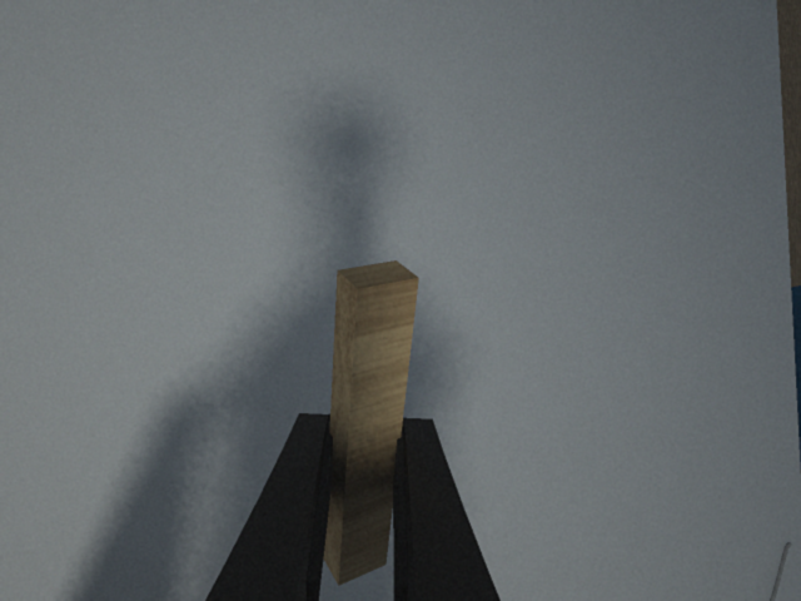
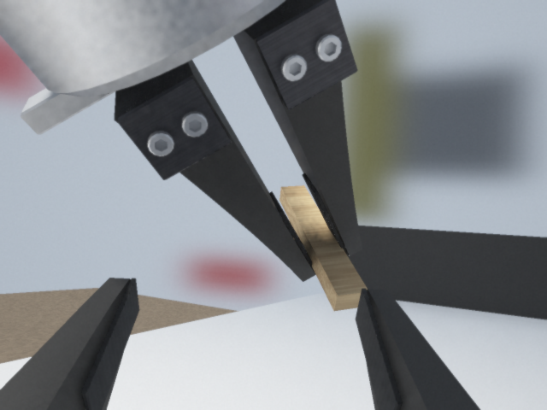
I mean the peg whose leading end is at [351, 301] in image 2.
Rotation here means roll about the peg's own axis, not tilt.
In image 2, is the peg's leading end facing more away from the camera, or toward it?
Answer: toward
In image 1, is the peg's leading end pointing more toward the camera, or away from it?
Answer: away
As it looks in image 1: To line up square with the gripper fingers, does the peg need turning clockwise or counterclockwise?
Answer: clockwise
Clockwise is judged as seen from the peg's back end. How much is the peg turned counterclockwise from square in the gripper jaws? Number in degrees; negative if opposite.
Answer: 30
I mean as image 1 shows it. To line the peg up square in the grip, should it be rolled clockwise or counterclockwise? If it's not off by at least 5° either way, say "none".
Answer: clockwise
